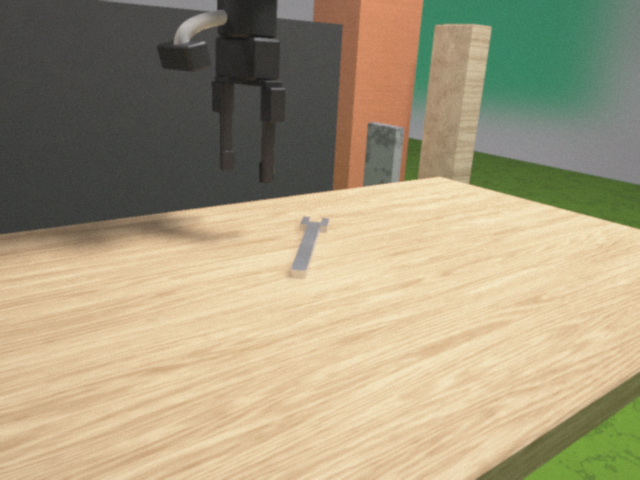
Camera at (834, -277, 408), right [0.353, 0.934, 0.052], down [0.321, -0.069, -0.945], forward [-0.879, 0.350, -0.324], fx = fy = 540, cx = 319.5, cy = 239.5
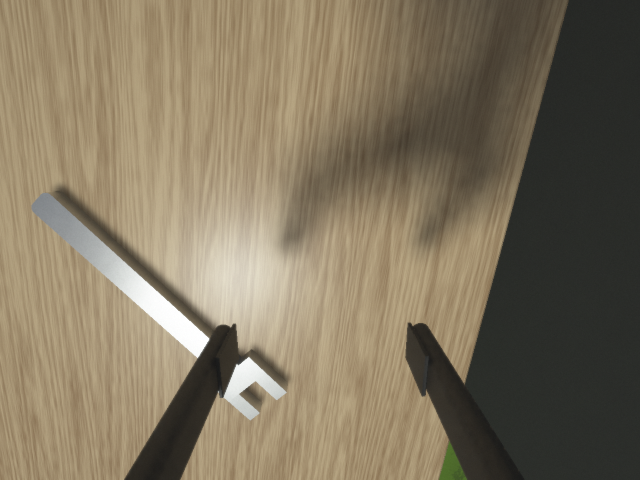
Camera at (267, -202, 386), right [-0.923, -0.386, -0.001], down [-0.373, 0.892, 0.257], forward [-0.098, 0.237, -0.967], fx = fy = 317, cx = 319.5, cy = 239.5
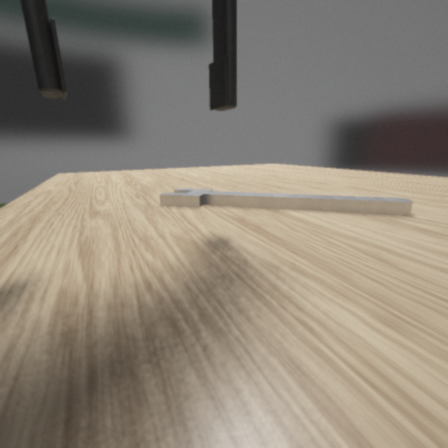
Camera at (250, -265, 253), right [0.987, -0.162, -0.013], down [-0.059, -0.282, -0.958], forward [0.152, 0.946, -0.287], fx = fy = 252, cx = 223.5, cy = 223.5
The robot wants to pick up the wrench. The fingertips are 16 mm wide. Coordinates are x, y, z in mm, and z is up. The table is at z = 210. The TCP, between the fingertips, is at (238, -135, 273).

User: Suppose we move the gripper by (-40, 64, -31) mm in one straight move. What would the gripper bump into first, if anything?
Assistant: Nothing

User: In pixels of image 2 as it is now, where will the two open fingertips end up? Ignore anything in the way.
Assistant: (281, 428) and (403, 427)

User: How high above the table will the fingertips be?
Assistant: 32 mm
